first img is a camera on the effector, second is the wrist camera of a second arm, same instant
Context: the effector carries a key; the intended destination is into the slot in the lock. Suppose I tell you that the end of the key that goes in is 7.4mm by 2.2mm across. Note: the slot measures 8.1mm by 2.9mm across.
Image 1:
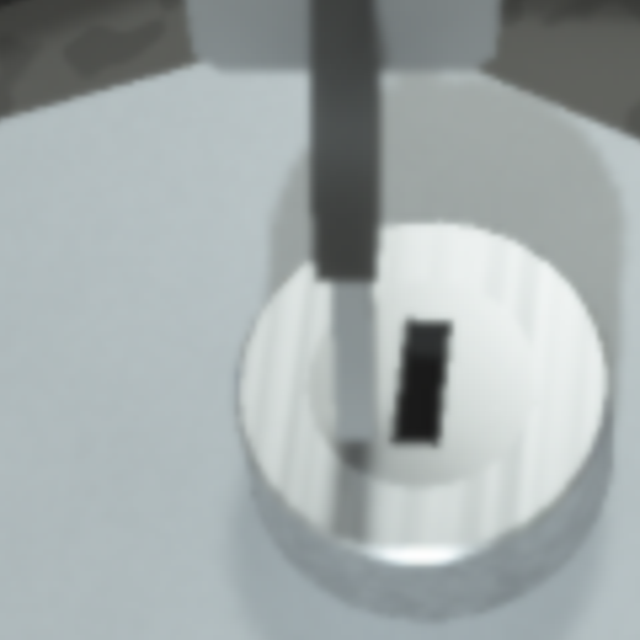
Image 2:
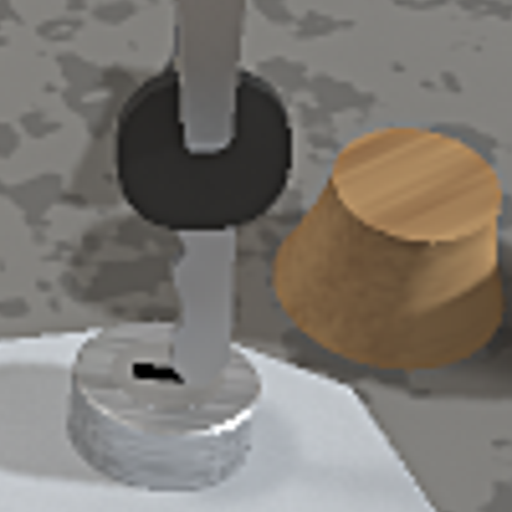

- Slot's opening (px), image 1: [422, 382]
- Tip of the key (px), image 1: [357, 412]
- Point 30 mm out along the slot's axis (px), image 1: [388, 114]
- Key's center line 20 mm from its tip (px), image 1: [350, 206]
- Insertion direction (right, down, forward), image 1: [0.06, 0.56, 0.83]
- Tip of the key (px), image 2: [196, 380]
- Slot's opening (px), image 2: [167, 374]
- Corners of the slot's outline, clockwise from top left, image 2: [133, 362], [202, 371], [201, 386], [132, 377]
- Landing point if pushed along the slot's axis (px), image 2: [194, 394]
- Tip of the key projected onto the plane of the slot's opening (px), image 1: [359, 429]
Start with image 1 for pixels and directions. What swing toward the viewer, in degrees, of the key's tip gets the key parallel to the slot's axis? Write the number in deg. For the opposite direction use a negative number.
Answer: -6
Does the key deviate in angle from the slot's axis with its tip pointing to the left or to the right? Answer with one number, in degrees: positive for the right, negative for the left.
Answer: -4
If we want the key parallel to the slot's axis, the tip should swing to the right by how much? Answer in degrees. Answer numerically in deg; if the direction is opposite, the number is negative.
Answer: 4
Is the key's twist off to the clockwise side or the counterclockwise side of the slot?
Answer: counterclockwise
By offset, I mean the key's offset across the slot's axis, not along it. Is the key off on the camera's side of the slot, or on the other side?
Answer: the camera's side
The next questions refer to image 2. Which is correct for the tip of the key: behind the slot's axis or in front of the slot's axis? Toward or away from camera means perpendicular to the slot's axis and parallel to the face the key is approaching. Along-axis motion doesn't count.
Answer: In front
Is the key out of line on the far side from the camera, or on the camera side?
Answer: On the camera side, 3.1 mm.
